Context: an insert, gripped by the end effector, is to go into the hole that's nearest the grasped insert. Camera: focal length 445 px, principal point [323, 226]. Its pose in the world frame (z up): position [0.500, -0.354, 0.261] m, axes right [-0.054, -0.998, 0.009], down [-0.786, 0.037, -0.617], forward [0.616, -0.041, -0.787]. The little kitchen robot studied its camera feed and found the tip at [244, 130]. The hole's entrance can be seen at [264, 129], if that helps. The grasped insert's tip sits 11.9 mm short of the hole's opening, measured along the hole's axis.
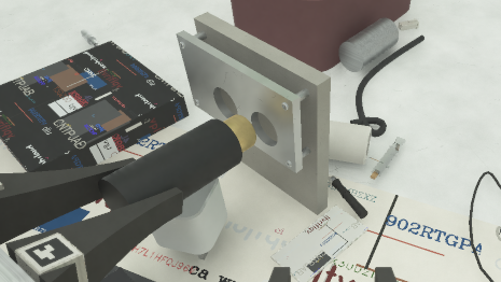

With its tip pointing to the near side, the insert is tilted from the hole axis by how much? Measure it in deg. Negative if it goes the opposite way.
-8

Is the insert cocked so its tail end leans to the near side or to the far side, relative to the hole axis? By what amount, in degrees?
Near side, 8 degrees

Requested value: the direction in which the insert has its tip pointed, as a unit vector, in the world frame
[0.75, -0.65, -0.11]

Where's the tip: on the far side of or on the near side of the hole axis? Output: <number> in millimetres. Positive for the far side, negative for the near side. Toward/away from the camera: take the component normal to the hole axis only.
1

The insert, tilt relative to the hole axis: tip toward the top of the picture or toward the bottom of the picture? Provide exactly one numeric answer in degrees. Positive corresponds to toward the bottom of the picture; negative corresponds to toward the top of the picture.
1

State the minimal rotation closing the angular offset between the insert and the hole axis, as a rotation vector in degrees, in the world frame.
[-4, -4, -4]

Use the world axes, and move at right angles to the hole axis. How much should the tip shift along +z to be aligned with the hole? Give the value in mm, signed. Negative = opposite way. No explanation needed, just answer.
-4

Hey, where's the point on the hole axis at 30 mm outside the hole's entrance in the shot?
[227, 153]

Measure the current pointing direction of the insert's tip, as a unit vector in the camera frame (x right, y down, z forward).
[0.61, -0.55, 0.57]

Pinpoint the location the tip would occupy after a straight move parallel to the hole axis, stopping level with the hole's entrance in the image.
[258, 121]
